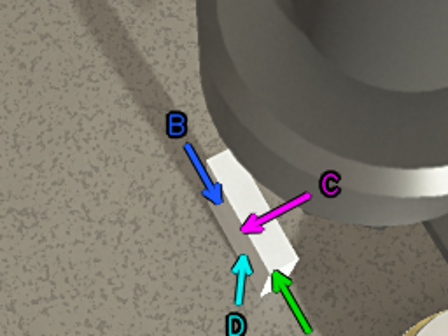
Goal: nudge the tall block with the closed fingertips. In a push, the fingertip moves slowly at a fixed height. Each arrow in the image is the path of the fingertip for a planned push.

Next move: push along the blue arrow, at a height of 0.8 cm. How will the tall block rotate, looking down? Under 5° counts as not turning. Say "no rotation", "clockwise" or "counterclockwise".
no rotation

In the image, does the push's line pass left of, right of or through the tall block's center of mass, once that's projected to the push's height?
Through it

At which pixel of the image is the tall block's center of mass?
(248, 227)

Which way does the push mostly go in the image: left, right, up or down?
down

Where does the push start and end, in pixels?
From (187, 145) to (218, 201)
